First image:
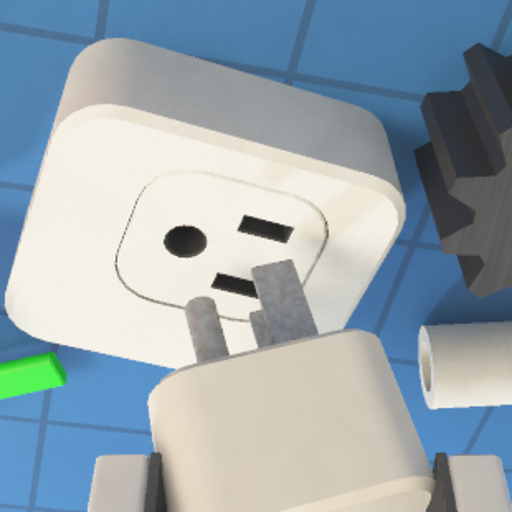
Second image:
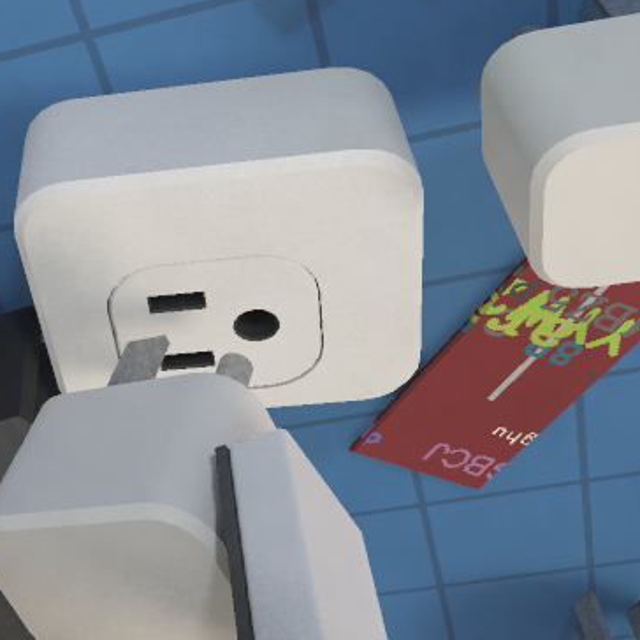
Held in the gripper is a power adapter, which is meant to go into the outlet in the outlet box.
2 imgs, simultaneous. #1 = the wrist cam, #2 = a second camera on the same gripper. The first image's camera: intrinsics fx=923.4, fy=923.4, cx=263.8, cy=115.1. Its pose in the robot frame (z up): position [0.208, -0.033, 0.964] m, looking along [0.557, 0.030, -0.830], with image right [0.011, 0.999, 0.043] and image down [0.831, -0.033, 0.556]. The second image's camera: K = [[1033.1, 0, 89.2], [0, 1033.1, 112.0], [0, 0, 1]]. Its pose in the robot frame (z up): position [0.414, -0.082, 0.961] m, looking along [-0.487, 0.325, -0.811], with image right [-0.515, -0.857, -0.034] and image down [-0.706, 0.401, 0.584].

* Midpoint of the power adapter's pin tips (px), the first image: (236, 294)
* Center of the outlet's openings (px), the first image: (221, 250)
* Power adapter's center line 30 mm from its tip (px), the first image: (293, 487)
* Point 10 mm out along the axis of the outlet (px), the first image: (221, 296)
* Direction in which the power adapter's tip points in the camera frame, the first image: [-0.27, -0.71, 0.65]
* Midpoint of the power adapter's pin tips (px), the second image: (200, 369)
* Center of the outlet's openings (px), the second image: (216, 329)
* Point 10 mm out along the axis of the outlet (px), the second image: (221, 383)
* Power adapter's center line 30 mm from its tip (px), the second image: (134, 541)
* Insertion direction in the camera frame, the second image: [0.03, -0.58, 0.81]
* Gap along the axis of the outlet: 8.0 mm
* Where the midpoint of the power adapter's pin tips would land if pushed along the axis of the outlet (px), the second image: (197, 327)
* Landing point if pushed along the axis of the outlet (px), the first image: (235, 258)
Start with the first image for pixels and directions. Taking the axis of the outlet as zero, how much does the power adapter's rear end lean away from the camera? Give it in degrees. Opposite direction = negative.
13.8
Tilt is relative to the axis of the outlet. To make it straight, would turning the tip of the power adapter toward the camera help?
No
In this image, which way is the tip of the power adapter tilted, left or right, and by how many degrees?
Left, 13.3 degrees
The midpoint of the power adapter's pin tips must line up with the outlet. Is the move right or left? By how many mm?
Left, 2.3 mm
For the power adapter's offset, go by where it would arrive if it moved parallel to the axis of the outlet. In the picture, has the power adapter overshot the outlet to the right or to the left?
It has overshot to the right.
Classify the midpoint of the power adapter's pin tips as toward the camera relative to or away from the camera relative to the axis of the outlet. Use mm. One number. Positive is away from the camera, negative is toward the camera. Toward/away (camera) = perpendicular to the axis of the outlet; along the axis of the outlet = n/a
1.8
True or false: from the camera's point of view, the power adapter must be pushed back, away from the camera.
False
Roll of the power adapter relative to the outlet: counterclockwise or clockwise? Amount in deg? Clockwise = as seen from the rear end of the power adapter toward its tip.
Counterclockwise, 20.6°
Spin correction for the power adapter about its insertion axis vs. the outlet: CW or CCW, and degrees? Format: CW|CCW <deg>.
CW 20.6
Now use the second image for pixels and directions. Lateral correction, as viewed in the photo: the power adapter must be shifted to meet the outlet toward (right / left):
Right
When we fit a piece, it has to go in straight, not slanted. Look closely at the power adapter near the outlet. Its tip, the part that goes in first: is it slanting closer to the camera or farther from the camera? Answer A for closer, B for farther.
B
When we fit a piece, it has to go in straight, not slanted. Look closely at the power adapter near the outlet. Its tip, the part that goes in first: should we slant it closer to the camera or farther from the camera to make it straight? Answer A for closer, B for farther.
A
